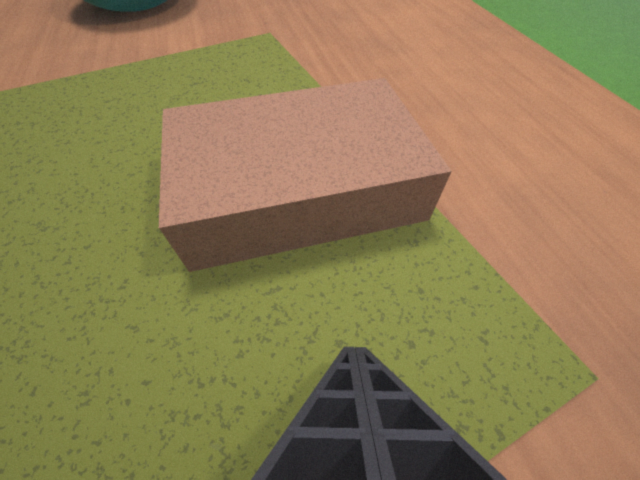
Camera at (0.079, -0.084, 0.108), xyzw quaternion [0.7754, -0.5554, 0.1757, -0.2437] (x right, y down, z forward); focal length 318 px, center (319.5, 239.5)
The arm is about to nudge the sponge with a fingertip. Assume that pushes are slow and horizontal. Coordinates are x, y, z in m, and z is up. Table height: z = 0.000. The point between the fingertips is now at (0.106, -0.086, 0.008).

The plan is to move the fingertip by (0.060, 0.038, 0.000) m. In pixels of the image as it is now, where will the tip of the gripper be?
(304, 195)

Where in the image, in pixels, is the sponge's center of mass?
(297, 165)

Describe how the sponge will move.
It slides along with almost no turn.

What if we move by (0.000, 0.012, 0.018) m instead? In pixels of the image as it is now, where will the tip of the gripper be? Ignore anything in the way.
(317, 330)

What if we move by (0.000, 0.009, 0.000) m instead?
(326, 353)
